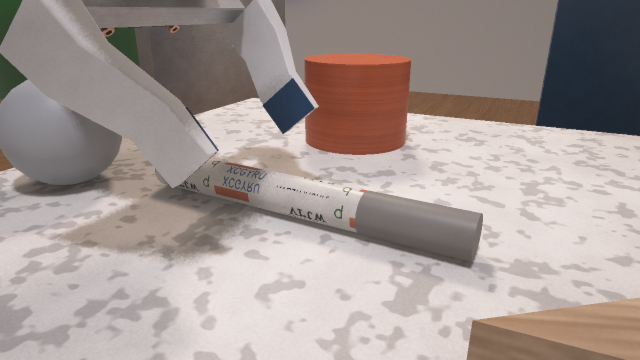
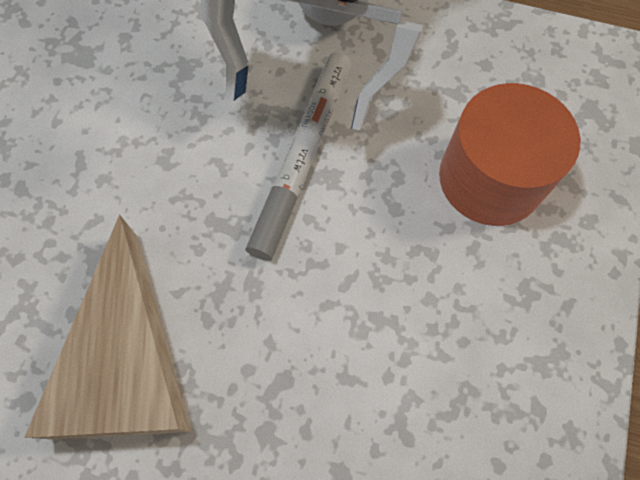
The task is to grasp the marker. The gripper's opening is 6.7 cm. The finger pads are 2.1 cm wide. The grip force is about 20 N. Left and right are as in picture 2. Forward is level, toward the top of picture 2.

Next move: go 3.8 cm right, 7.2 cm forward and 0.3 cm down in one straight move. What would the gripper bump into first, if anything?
The ball
